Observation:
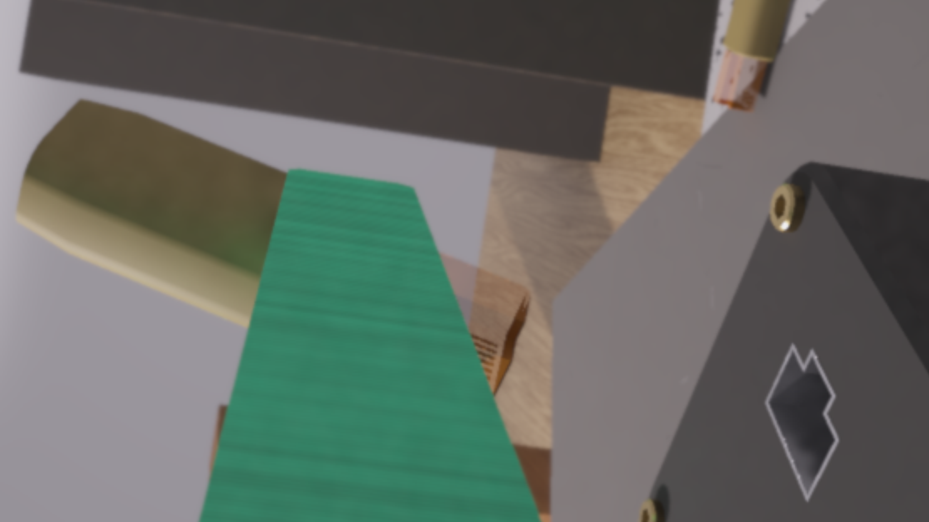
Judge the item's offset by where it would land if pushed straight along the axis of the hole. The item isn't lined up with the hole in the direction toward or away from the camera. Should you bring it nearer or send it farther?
Nearer
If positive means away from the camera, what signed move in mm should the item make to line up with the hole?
-3.6 mm
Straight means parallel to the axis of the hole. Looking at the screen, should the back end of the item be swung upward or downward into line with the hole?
downward
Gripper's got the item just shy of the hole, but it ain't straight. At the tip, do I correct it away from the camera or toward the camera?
Away
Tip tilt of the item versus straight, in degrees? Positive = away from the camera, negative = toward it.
-6.9°
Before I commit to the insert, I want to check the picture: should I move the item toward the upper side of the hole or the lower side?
Move it toward the lower side in the picture.
